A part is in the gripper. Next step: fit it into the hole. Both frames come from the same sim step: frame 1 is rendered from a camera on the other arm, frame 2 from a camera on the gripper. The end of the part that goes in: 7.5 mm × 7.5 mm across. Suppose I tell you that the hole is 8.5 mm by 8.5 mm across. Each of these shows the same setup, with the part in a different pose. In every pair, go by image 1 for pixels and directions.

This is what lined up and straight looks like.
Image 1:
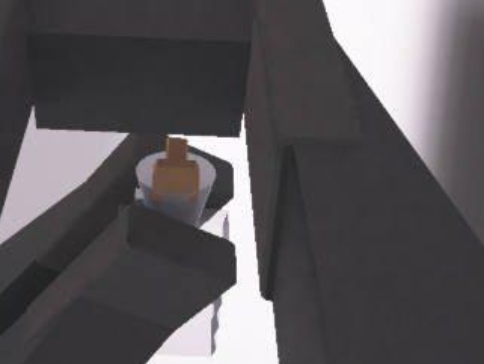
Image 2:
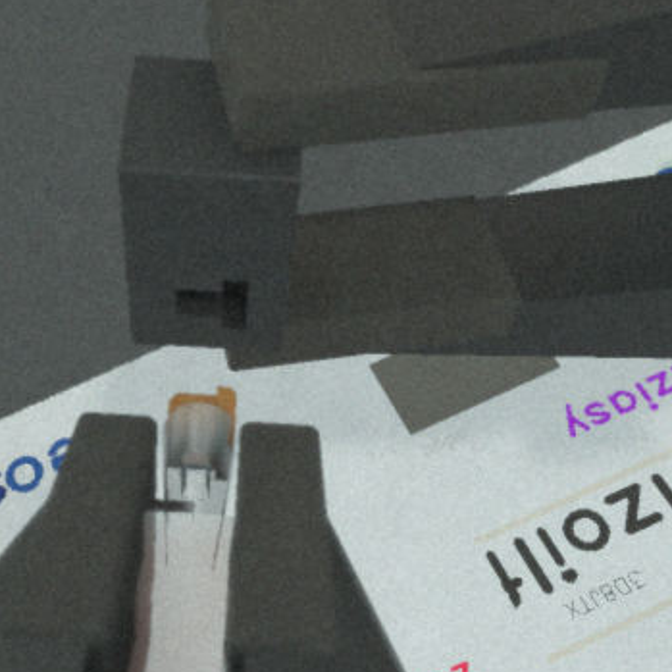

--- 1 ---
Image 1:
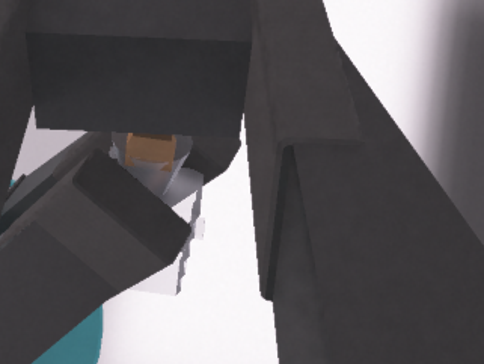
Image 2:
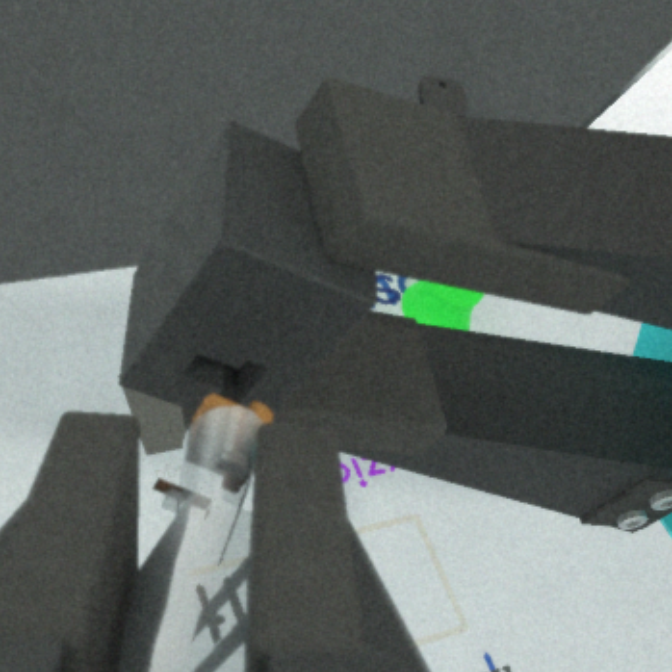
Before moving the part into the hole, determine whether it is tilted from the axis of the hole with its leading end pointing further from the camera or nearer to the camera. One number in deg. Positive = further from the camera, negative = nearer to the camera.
-9.5
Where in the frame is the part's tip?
[154, 121]
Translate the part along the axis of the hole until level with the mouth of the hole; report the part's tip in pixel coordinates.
[155, 87]

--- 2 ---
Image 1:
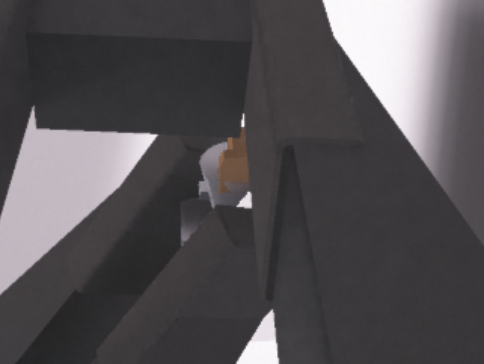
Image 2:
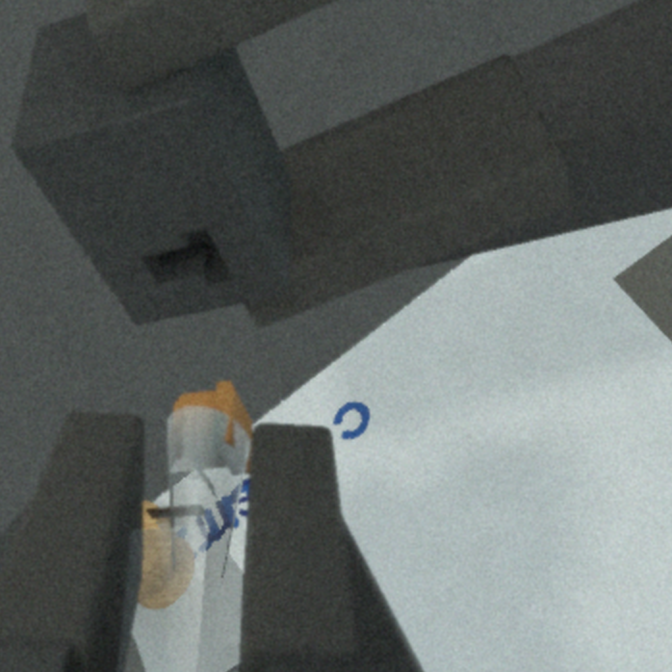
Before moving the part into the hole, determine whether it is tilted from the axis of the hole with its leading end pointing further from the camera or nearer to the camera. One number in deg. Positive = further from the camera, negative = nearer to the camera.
-1.8
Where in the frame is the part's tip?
[241, 141]
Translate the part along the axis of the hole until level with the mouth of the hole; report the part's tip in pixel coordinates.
[248, 92]

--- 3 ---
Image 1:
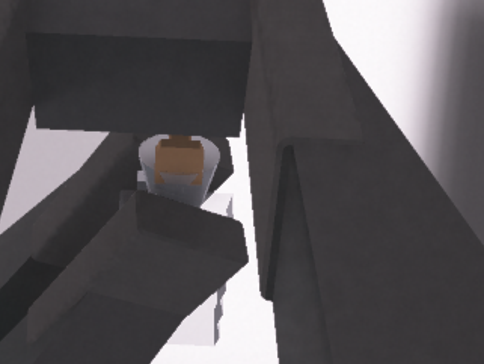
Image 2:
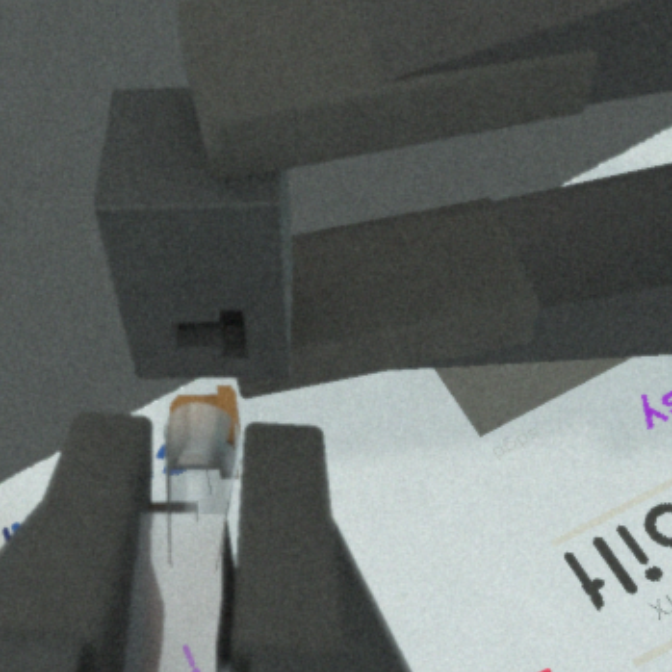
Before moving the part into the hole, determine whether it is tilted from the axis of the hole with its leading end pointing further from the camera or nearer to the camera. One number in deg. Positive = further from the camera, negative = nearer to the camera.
0.0
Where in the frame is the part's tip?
[180, 132]
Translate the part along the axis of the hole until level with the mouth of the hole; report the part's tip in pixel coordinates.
[182, 90]

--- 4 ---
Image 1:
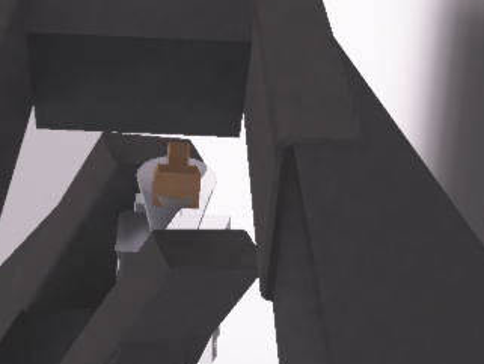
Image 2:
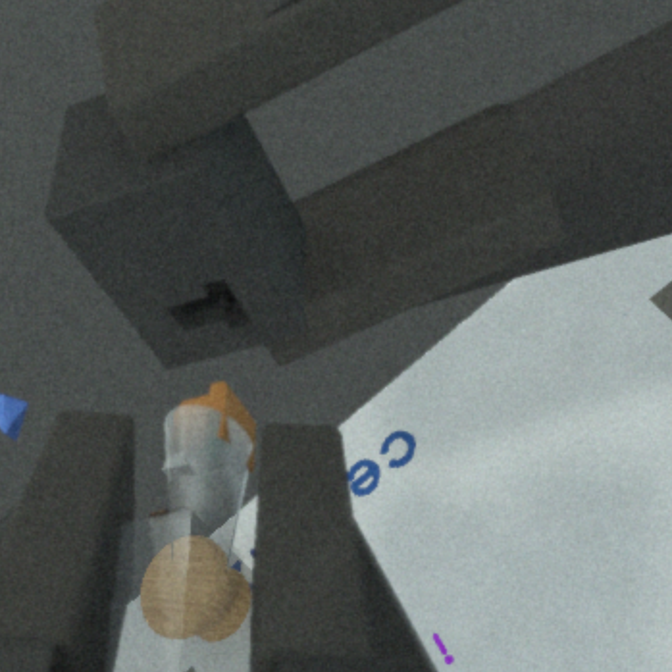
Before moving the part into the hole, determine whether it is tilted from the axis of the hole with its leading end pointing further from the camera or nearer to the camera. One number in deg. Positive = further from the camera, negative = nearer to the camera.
0.0
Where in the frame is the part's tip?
[178, 157]
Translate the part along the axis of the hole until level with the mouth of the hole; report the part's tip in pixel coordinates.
[181, 96]
